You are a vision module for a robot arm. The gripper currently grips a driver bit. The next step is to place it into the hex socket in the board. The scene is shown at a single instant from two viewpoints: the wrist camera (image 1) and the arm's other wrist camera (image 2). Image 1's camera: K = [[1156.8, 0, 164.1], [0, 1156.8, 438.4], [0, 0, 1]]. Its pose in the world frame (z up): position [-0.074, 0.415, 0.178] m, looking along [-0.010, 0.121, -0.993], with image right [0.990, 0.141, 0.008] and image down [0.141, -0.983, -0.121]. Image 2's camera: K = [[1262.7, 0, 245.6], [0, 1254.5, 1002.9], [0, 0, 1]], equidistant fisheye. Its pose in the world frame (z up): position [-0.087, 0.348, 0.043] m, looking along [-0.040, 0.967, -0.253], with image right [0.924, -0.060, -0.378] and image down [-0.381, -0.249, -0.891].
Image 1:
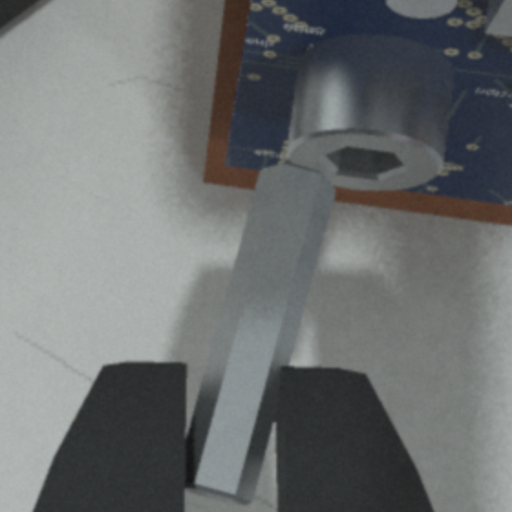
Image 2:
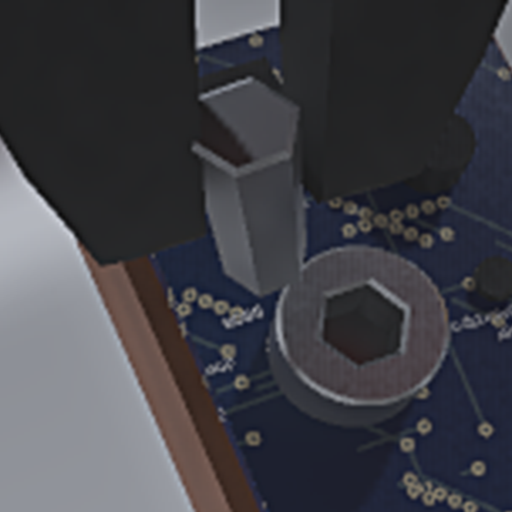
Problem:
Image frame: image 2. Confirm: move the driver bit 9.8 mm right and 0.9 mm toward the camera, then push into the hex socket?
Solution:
Not yet. Swing the driver bit's rear end 6° right and 5° away from the camera, pivoting on its leading end. Then make that move, and push it straight in.
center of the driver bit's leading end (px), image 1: (299, 176)
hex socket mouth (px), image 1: (363, 164)
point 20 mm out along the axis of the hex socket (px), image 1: (338, 359)
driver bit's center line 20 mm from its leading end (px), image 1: (243, 381)
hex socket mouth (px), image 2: (364, 323)
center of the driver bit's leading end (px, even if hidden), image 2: (266, 259)
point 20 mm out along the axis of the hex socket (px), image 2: (405, 250)
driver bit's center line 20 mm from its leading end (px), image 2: (253, 181)
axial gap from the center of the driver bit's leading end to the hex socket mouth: 4.9 mm
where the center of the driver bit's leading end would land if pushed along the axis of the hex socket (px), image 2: (261, 276)
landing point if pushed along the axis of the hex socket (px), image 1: (305, 126)
